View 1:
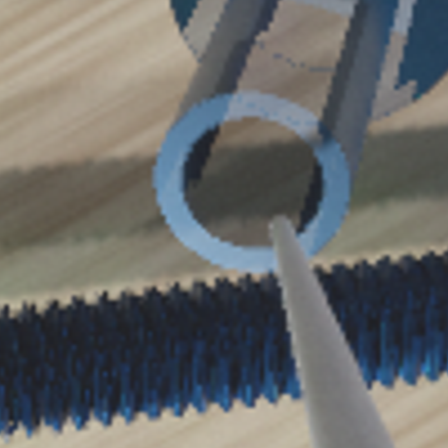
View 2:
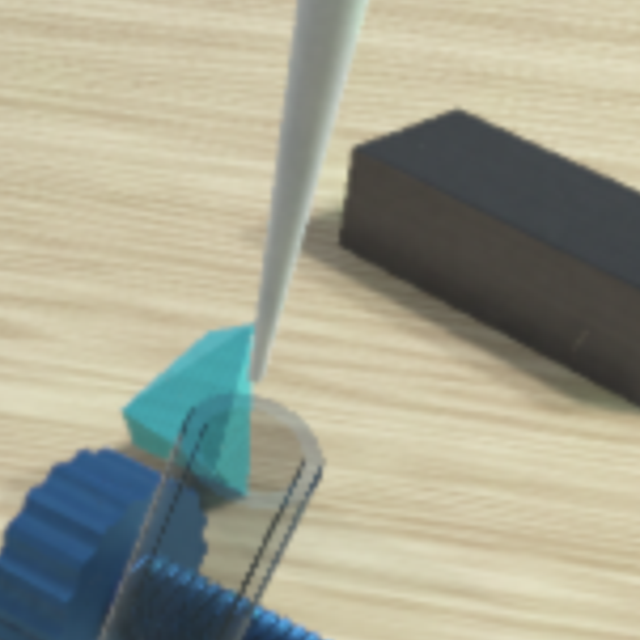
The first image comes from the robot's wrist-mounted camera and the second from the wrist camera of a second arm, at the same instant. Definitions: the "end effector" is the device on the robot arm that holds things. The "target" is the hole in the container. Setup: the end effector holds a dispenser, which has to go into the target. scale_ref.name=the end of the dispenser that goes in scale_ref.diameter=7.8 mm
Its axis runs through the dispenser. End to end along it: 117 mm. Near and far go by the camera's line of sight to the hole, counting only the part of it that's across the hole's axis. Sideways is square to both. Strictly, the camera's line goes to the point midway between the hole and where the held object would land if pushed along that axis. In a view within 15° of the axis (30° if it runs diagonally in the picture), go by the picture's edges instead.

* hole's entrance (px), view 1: [252, 183]
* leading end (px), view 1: [279, 224]
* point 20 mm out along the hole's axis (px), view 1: [218, 282]
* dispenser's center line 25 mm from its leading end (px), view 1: [339, 409]
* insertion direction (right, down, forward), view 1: [-0.07, -0.37, 0.93]
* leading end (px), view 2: [255, 379]
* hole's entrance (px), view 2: [252, 449]
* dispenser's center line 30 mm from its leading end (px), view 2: [316, 76]
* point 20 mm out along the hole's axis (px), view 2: [314, 308]
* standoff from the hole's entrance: 7.6 mm
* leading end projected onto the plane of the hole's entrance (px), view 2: [233, 430]
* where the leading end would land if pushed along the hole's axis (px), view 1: [290, 189]
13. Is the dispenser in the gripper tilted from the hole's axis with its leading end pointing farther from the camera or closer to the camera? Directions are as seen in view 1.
closer
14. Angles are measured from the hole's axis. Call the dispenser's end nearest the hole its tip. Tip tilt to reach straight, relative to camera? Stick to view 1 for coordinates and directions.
4° away from the camera.
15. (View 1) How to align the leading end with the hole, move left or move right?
left
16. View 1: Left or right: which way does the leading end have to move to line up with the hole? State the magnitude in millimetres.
left, 2.9 mm
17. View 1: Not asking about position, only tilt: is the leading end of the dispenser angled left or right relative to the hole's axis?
left
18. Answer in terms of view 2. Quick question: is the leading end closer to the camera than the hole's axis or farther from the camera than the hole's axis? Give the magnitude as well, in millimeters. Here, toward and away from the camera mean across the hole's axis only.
farther, 1.5 mm
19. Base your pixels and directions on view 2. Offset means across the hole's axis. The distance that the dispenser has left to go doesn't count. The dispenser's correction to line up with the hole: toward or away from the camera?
Toward
